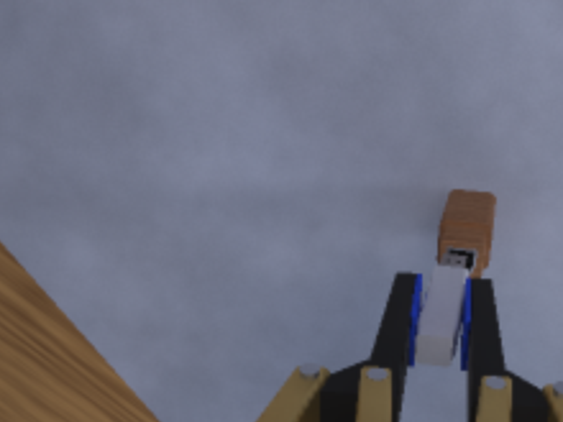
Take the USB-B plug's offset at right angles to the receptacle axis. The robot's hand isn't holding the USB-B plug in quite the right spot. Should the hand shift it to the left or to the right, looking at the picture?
It should shift it to the right.
